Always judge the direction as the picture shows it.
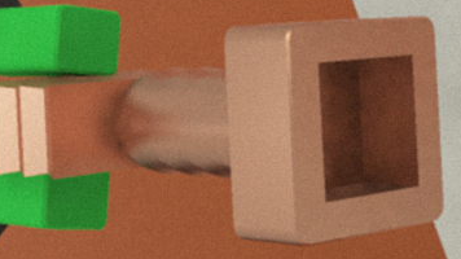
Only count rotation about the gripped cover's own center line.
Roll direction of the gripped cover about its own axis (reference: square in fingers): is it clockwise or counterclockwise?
Counterclockwise
